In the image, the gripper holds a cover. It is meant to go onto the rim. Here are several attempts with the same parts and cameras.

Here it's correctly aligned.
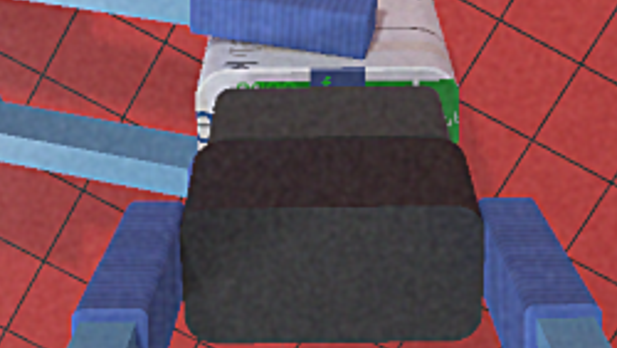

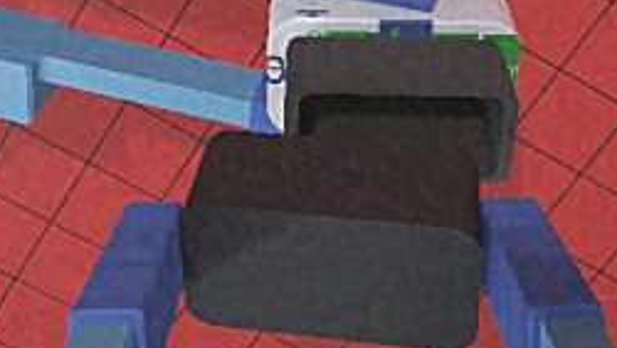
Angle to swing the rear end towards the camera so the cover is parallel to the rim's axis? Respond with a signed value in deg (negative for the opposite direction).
-1.7
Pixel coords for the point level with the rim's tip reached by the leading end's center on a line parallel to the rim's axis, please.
(337, 139)

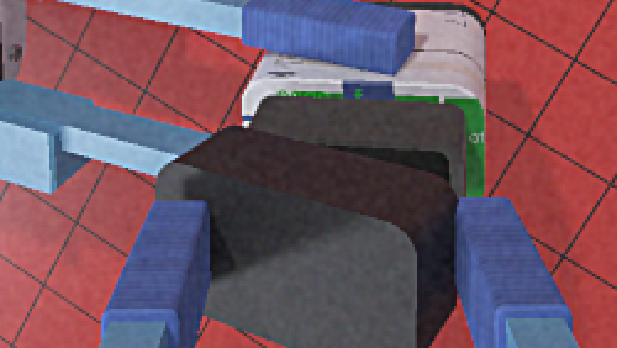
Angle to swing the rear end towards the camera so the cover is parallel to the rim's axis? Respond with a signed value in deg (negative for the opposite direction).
-1.9
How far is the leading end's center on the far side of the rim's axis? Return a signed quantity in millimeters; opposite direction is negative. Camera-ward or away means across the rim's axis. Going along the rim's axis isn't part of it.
-6.0
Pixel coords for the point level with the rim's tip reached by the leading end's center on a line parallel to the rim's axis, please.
(344, 161)

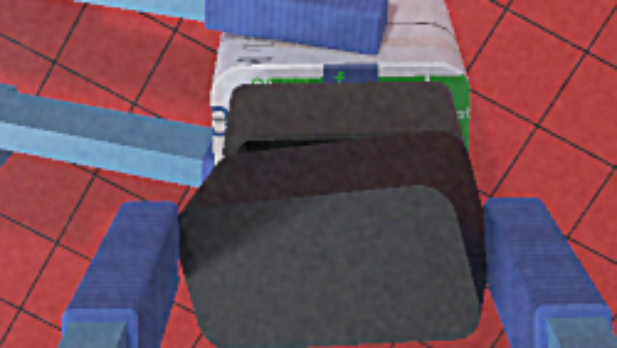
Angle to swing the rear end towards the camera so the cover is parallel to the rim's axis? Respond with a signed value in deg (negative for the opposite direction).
-8.2
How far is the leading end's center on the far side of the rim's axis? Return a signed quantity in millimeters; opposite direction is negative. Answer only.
-0.3
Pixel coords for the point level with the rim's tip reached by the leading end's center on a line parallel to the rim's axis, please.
(345, 182)

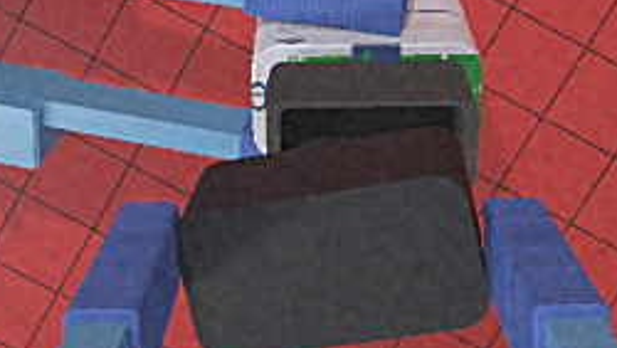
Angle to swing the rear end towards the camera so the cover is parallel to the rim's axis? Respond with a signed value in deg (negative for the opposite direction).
-8.6
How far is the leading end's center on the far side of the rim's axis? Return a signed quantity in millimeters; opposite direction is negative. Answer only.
-7.2
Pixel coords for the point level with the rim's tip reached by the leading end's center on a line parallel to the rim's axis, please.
(333, 120)

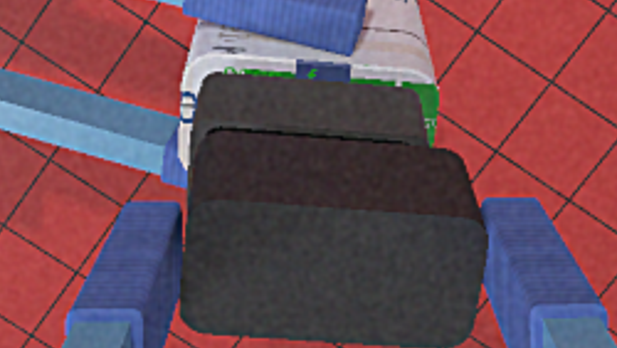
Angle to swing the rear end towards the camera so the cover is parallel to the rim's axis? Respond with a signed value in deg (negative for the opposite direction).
+0.5
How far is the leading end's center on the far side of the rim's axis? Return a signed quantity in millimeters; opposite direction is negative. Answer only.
-0.9
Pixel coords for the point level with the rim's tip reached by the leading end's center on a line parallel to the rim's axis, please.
(326, 175)
